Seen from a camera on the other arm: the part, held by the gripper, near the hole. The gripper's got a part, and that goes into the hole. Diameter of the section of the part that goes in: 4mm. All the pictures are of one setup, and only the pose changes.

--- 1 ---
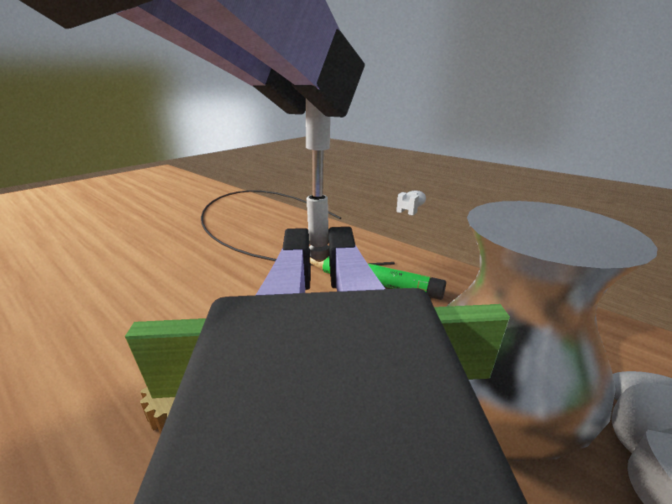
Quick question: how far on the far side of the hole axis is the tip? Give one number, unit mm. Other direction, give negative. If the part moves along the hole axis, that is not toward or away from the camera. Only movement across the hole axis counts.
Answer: 0
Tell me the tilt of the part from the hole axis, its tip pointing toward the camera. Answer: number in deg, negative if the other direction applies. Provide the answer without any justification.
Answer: -3.0
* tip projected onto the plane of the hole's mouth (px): (317, 196)
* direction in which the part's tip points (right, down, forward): [-0.03, 0.86, 0.51]

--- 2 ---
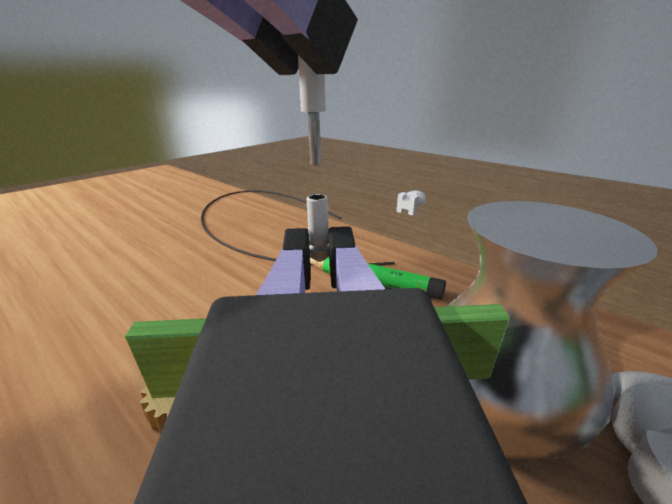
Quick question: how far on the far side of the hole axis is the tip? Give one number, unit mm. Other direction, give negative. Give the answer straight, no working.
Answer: 0
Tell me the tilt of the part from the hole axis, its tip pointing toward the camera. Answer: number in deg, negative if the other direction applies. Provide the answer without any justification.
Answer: 0.0
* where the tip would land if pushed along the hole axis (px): (317, 197)
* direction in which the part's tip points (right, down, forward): [0.02, 0.89, 0.46]

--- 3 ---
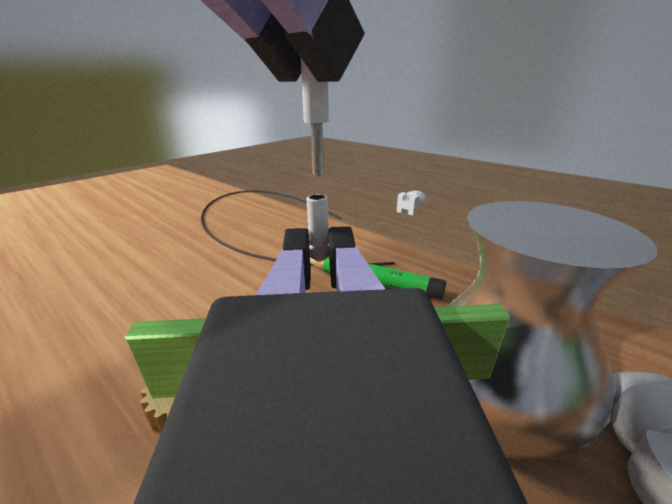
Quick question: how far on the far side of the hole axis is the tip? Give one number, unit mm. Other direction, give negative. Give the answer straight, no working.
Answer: -3
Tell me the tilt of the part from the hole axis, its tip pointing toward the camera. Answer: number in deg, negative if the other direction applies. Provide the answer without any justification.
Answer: -1.2
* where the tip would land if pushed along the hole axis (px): (319, 199)
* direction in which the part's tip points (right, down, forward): [0.01, 0.88, 0.48]

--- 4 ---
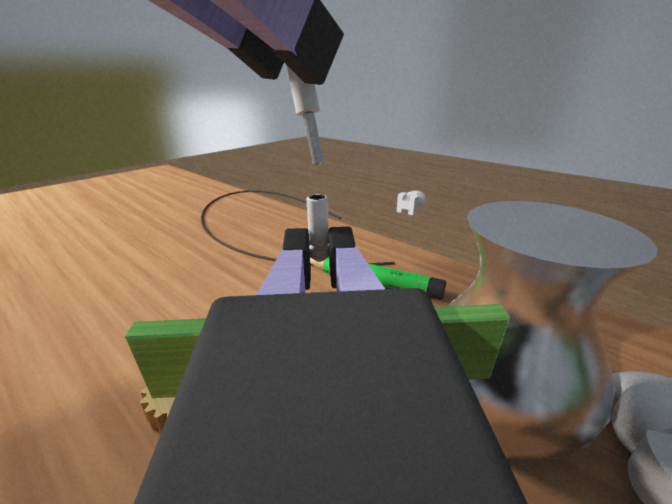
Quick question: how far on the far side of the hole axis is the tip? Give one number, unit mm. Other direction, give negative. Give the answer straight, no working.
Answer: -1
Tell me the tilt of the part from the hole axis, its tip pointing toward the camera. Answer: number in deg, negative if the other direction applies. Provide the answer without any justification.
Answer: +16.6
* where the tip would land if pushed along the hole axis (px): (319, 197)
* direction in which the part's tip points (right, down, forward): [0.19, 0.96, 0.20]
